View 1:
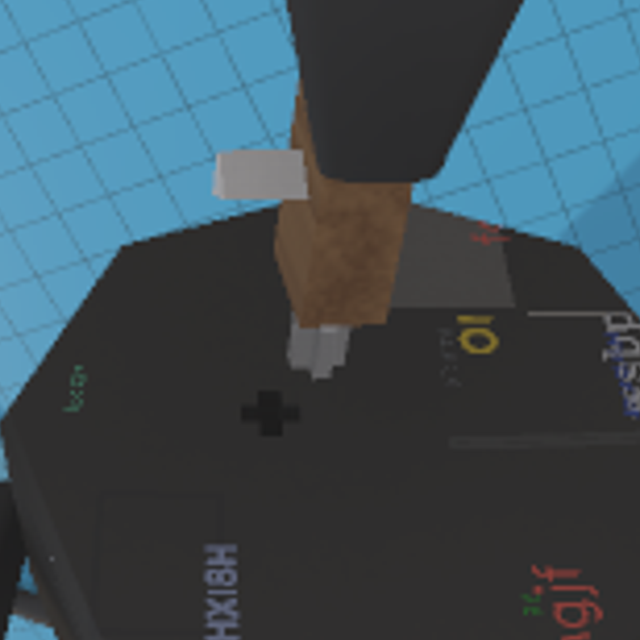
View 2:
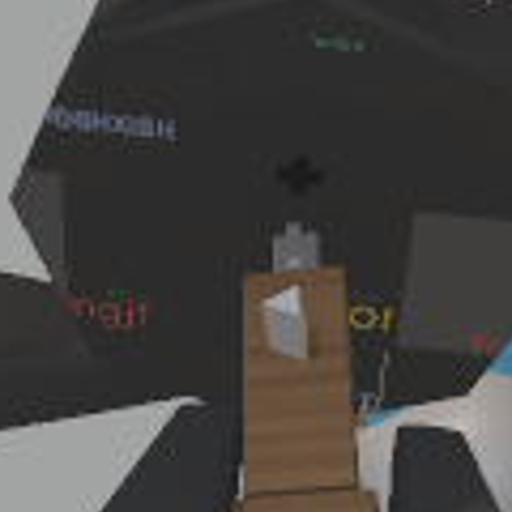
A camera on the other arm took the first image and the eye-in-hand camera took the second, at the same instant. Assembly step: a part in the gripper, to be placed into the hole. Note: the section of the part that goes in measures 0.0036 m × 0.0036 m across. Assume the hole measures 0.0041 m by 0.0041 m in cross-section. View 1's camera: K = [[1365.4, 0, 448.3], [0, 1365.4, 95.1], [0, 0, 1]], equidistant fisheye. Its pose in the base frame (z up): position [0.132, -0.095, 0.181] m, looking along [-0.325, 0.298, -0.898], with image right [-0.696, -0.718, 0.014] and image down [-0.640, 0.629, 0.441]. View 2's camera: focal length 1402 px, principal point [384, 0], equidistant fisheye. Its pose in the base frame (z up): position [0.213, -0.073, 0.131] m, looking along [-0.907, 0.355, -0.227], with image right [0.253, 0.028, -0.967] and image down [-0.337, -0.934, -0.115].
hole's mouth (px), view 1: [270, 413]
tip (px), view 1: [315, 361]
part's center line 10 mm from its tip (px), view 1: [335, 242]
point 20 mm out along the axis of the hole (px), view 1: [276, 195]
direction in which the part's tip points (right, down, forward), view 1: [-0.18, 0.85, 0.49]
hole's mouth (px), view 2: [299, 176]
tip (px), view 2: [295, 239]
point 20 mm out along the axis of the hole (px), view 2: [277, 330]
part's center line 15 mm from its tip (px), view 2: [299, 373]
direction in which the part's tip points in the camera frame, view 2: [-0.06, -0.56, 0.83]
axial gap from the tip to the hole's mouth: 5 mm
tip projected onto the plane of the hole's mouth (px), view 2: [300, 203]
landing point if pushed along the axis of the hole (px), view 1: [312, 410]
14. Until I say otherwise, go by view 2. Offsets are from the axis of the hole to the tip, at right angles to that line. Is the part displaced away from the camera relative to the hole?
Yes
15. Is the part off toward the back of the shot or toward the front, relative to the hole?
Toward the back
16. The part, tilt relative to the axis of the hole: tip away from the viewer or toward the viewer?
toward
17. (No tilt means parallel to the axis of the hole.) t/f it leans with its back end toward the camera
false
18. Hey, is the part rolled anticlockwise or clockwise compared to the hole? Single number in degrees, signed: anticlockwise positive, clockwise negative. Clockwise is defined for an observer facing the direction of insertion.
10
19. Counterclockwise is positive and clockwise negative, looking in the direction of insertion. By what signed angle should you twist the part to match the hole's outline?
-10°
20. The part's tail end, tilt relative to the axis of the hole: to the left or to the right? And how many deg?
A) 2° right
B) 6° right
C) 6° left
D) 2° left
B
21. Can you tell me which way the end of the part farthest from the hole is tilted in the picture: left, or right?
Right
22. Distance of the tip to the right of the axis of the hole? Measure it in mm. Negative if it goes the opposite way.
0
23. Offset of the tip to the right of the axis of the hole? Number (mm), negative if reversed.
0
